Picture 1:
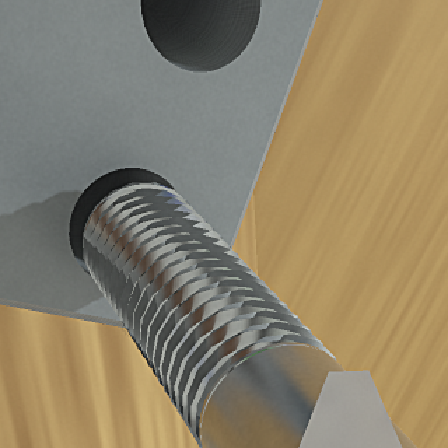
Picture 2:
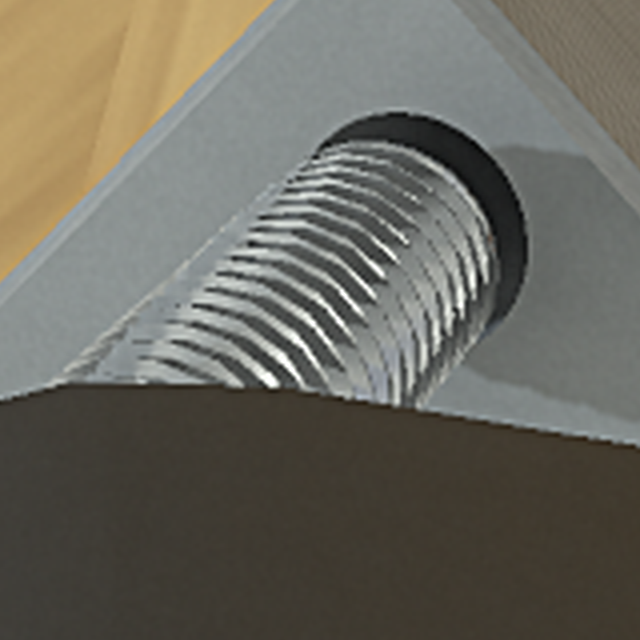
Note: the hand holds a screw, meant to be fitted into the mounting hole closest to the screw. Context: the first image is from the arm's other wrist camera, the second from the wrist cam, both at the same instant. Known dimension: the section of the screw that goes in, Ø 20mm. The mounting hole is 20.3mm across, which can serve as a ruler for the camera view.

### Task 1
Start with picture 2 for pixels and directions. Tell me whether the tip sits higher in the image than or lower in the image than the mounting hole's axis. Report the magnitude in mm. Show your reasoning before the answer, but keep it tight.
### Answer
Tip at [379, 257], mounting hole at [407, 236]
Gap along the axis ≈ 5.6 mm
Pushed straight in, it lands at [407, 238]
Its miss has a component of 1.1 px down in the image
Scale that way ≈ 11.97 px/mm
Offset = 1.1 / 11.97 = 0.1 mm
Final answer: 0.1 mm lower
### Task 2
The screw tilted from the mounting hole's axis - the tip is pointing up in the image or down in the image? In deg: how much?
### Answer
2 degrees up
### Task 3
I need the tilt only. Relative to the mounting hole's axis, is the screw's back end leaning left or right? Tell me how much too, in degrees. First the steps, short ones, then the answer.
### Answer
Tip at [379, 257]
20 mm back along its center line: [294, 347]
If it were straight, that would be at [266, 335]
The difference has a component of 28.2 px right
At about 12.78 px/mm, that's 28.2 / 12.78 = 2.2 mm
Its back end leans asin(2.2 / 20) = 6° that way, so its tip points left
Final answer: 6 degrees right
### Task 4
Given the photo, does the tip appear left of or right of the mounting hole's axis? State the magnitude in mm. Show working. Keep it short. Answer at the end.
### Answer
Tip at [379, 257], mounting hole at [407, 236]
Gap along the axis ≈ 5.6 mm
Pushed straight in, it lands at [407, 238]
Its miss has a component of 0.6 px right
Scale that way ≈ 11.82 px/mm
Offset = 0.6 / 11.82 = 0.1 mm
Final answer: 0.1 mm right
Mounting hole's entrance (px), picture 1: [128, 228]
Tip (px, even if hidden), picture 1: [141, 239]
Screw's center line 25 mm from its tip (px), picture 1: [190, 304]
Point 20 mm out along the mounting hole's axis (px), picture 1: [179, 272]
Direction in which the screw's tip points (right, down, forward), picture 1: [-0.44, -0.52, 0.73]
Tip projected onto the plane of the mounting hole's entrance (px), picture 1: [128, 228]
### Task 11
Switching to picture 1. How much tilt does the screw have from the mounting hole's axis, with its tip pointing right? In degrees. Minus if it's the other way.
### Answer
7
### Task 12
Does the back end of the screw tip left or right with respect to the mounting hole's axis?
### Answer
Left
